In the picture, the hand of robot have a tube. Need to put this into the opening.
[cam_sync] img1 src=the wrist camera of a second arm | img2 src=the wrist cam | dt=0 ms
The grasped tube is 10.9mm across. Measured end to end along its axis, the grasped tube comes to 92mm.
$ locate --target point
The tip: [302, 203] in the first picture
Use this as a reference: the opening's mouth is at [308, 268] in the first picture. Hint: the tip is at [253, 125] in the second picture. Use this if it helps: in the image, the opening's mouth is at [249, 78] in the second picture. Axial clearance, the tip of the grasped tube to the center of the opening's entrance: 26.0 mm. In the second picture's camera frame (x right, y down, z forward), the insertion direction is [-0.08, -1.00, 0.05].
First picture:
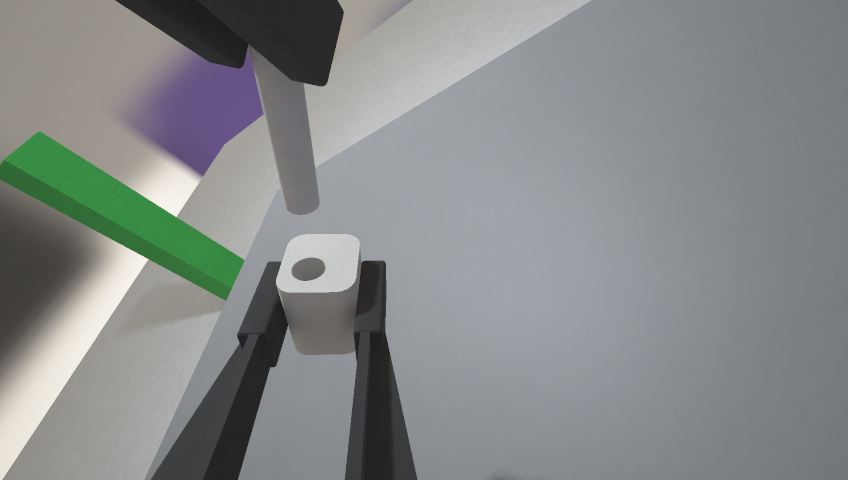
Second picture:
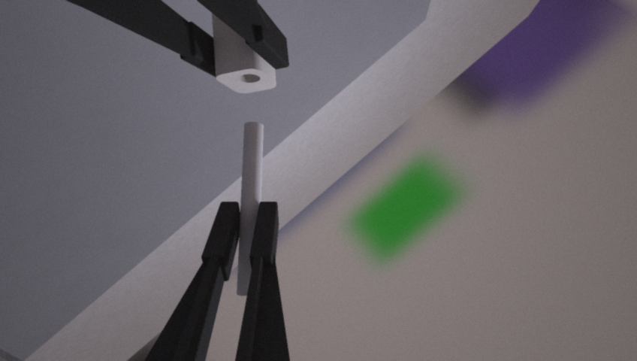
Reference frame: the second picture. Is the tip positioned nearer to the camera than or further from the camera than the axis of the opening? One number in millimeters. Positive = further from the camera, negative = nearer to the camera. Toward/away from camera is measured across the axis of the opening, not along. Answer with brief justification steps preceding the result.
The second picture: tip at [253, 125], opening at [249, 78]
The first picture: tip at [302, 203], opening at [308, 268]
Let g be the gap along the axis, d the offset away from the second picture's camera, and s the offset to the right in the second picture
s ≈ 0.5 mm
In the second picture it looks 25.4 mm out along the axis: 0.92 g + 0.39 d = 25.4
In the first picture it looks 2.3 mm across the axis (right is positive): 0.69 d - 0.73 s = 2.3
Solving: g = 26.0 mm, d = 3.9 mm
=> 3.9
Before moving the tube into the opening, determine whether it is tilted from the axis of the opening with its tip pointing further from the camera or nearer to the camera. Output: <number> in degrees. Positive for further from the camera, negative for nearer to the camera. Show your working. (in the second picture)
If it were straight, the tube would be seen about 76° from end-on
It's seen about 70° from end-on
Its rear end leans 76 - 70 = 6° nearer to the camera, so its tip points further from the camera
=> 6
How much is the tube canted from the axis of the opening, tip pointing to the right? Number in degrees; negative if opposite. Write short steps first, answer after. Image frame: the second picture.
Tip at [253, 125]
50 mm back along its center line: [250, 212]
If it were straight, that would be at [260, 212]
The difference has a component of 9.6 px to the left
At about 1.84 px/mm, that's 9.6 / 1.84 = 5.2 mm
Its rear end leans asin(5.2 / 50) = 6° that way, so its tip points to the right
=> 6
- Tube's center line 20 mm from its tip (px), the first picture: [292, 151]
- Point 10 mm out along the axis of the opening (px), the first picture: [304, 247]
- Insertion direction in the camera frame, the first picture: [-0.04, 0.77, 0.64]
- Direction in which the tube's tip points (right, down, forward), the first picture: [-0.10, 0.67, 0.74]
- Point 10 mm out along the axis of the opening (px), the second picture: [250, 95]
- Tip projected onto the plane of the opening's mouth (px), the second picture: [250, 81]
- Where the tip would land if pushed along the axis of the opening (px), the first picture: [313, 261]
